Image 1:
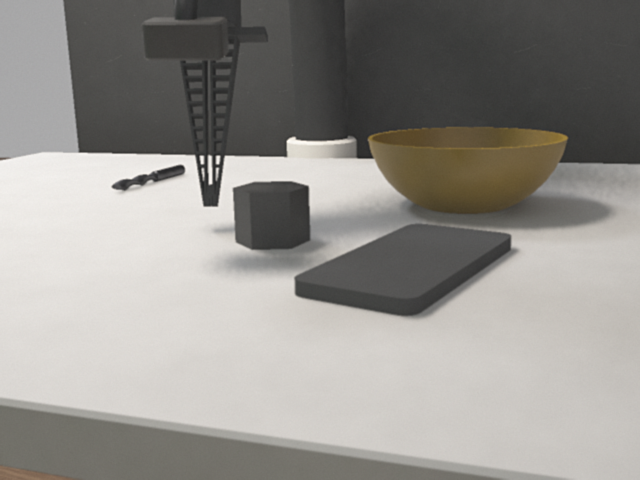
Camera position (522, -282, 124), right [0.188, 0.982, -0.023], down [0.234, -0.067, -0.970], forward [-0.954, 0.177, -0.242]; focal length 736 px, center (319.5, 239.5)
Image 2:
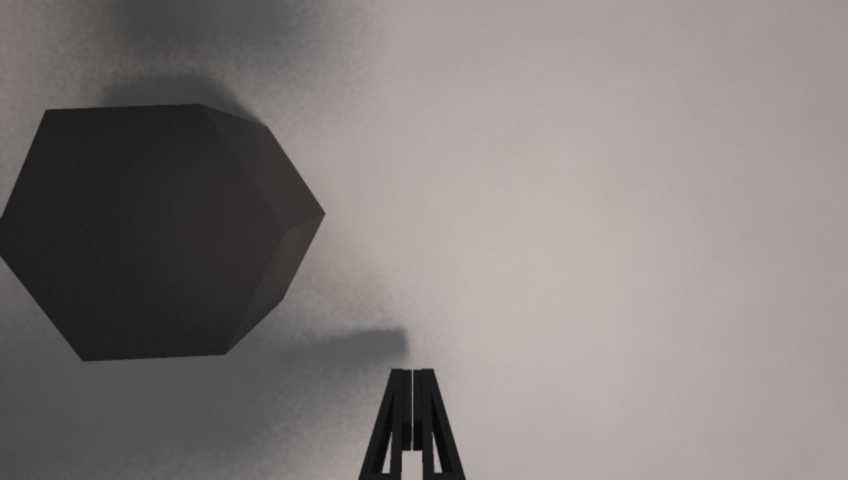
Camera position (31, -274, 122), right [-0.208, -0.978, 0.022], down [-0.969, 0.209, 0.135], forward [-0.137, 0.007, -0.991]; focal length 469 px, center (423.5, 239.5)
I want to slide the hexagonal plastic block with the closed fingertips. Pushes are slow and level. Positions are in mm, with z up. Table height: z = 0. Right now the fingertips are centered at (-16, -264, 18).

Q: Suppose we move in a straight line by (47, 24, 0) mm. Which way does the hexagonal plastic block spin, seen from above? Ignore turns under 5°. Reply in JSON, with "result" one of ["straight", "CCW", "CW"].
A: {"result": "CCW"}

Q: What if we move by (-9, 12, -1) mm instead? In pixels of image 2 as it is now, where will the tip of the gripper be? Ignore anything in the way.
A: (372, 424)

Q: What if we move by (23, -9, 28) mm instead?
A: (436, 318)

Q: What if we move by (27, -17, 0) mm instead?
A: (460, 256)
